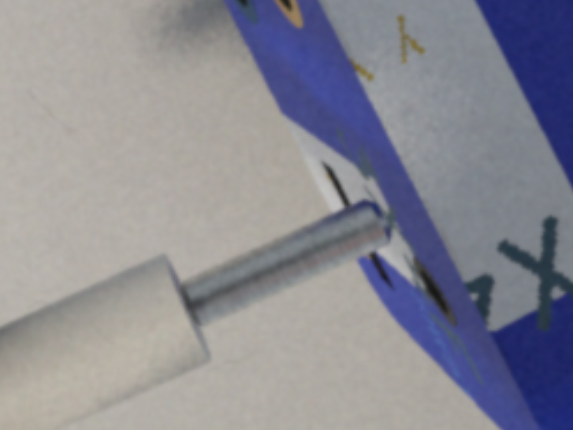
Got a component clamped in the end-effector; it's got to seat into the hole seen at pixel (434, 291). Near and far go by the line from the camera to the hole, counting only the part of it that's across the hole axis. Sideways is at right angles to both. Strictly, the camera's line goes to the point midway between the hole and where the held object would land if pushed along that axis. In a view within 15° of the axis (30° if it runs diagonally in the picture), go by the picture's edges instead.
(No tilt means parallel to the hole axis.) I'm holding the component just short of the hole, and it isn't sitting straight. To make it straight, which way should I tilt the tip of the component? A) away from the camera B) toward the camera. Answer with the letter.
A

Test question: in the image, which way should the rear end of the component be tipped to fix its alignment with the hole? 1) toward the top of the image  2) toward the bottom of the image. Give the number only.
2

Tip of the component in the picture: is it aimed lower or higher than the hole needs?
lower

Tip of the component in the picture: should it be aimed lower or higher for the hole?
higher

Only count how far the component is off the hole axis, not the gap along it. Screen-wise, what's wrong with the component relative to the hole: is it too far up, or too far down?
It's too far up on the screen.

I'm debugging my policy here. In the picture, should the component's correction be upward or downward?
Downward

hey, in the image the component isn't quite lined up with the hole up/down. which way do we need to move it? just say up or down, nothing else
down

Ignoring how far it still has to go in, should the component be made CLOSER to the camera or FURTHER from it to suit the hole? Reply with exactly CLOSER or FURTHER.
FURTHER
